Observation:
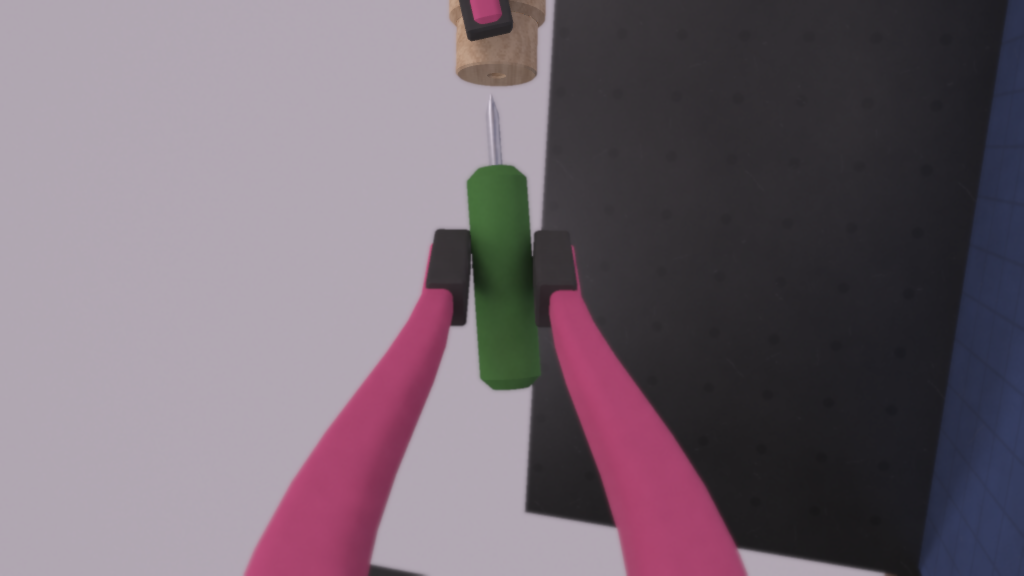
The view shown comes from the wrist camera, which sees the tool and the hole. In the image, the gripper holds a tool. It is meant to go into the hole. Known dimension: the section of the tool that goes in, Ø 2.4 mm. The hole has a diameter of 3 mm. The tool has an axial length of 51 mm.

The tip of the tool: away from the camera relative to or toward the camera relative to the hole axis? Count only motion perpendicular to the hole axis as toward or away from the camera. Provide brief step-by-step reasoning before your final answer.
Tip at (490, 93), hole at (496, 75)
Gap along the axis ≈ 8.8 mm
Pushed straight in, it lands at (491, 43)
Its miss has a component of 32.2 px toward the camera
Scale that way ≈ 1.68 px/mm
Offset = 32.2 / 1.68 = 19.2 mm
Answer: toward
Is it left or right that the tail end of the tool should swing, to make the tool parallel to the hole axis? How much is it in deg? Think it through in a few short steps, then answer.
Tip at (490, 93)
50 mm back along its center line: (510, 384)
If it were straight, that would be at (486, 385)
The difference has a component of 24.3 px right
At about 5.85 px/mm, that's 24.3 / 5.85 = 4.2 mm
Its tail end leans asin(4.2 / 50) = 5° that way, so its tip points left
Answer: left, 5 degrees
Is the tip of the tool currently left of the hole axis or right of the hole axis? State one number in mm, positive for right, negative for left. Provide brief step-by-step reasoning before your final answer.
Tip at (490, 93), hole at (496, 75)
Gap along the axis ≈ 8.8 mm
Pushed straight in, it lands at (491, 43)
Its miss has a component of 5.5 px left
Scale that way ≈ 5.42 px/mm
Offset = 5.5 / 5.42 = 1.0 mm
Answer: -1.0
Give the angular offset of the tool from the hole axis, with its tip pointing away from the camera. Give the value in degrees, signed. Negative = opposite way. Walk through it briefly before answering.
If it were straight, the tool would be seen about 75° from end-on
It's seen about 75° from end-on
Its tail end leans 75 - 75 = 0°
Answer: 0
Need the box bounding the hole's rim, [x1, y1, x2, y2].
[488, 73, 504, 77]
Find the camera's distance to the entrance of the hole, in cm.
16.3 cm
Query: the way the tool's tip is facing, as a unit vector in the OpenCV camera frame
[-0.07, -1.00, 0.02]
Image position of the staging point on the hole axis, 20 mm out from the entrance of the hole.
(495, 177)
